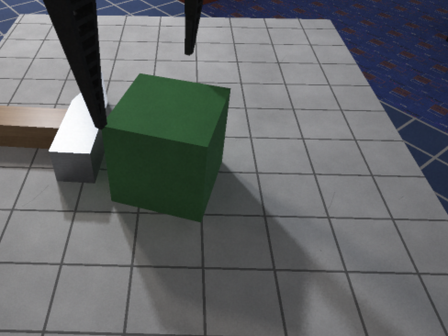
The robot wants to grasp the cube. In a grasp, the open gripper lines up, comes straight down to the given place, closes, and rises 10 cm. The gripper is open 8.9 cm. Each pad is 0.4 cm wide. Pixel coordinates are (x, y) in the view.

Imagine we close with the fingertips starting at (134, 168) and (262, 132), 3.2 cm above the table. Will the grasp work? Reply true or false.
false
